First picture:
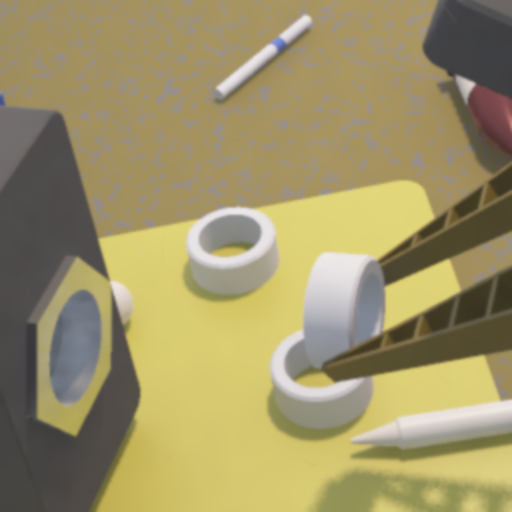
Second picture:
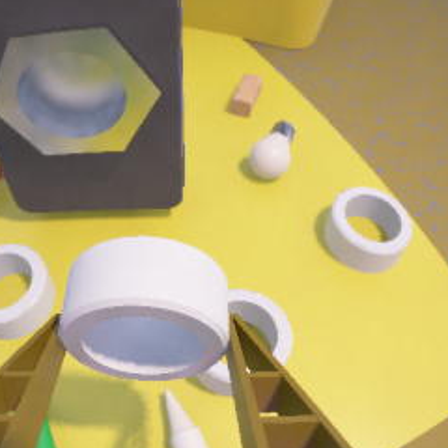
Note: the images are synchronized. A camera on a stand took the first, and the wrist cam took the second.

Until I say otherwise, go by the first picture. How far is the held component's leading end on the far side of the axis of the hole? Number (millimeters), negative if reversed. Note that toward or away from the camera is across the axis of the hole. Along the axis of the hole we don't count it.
+19.8
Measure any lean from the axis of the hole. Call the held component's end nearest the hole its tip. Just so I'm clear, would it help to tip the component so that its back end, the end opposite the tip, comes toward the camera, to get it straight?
No
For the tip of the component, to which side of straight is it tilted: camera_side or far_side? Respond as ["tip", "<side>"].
["tip", "far_side"]
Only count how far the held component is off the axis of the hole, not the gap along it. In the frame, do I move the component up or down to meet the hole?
down
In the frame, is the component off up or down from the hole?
up
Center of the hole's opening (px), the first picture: (76, 347)
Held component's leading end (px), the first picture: (322, 310)
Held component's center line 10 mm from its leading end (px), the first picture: (352, 312)
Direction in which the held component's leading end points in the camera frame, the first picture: [-0.93, -0.04, 0.36]
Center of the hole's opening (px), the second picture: (70, 97)
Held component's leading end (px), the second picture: (147, 288)
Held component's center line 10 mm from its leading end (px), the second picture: (144, 325)
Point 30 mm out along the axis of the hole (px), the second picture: (55, 157)
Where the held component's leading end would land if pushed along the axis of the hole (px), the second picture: (158, 93)
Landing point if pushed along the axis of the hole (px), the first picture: (110, 284)
